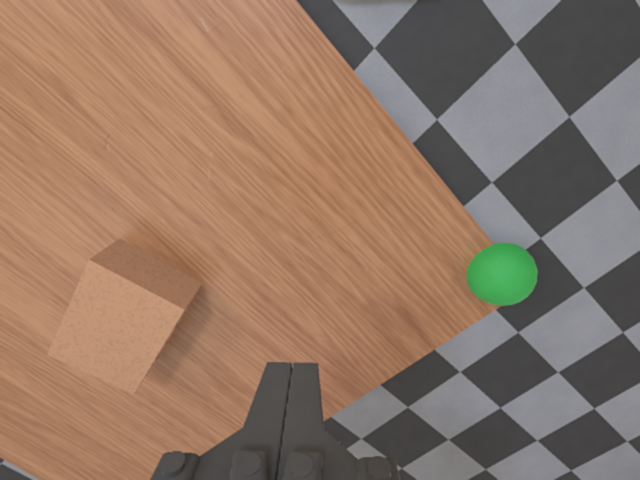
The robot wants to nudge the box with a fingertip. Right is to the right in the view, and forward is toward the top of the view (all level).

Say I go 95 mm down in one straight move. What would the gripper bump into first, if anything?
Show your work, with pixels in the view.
Path of the gripper's tip: [292, 375] to [310, 244]
Height above the table: 87 mm to -8 mm
After 88 mm, a finger hits the table at [309, 257].
Answer: The table
